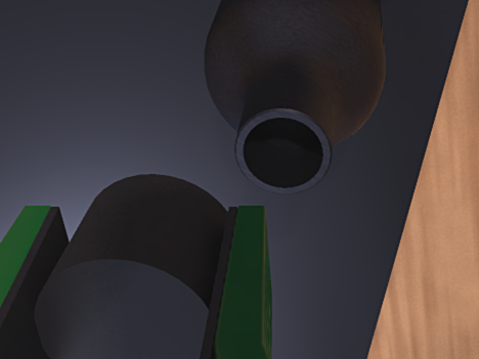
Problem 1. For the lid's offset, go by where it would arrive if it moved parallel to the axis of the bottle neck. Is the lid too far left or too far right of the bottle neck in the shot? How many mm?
Left, 17.7 mm

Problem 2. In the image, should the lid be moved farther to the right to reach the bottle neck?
Yes

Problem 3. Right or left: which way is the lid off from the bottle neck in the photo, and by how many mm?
Left, 17.7 mm

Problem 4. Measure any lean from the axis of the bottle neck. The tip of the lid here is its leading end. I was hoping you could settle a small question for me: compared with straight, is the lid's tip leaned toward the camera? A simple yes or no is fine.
No

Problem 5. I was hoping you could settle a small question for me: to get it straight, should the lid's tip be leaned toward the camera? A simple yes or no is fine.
Yes

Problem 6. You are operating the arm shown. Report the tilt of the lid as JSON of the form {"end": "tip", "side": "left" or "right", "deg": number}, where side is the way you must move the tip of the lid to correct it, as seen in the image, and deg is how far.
{"end": "tip", "side": "left", "deg": 2}

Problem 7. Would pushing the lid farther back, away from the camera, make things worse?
No
